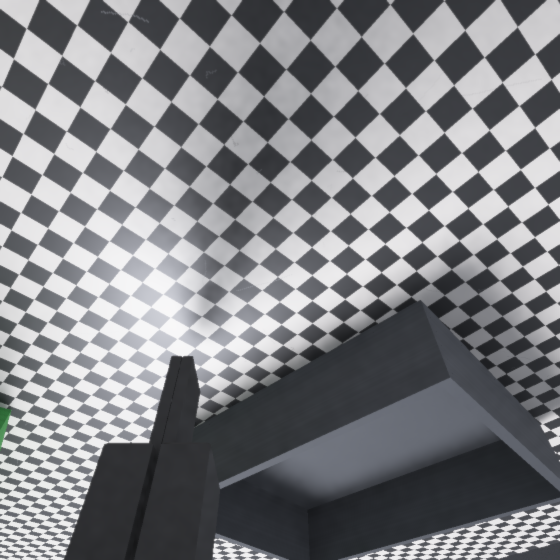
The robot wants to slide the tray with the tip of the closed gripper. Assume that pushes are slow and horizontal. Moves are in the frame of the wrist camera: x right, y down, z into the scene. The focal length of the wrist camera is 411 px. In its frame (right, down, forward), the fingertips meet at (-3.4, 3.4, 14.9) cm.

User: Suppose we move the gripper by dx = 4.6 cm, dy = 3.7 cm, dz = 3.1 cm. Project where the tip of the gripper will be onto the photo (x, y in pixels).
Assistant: (308, 441)

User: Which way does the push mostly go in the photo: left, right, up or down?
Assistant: right

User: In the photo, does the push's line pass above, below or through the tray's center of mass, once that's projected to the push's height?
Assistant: Through it

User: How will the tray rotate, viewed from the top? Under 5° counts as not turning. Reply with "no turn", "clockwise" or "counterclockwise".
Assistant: no turn
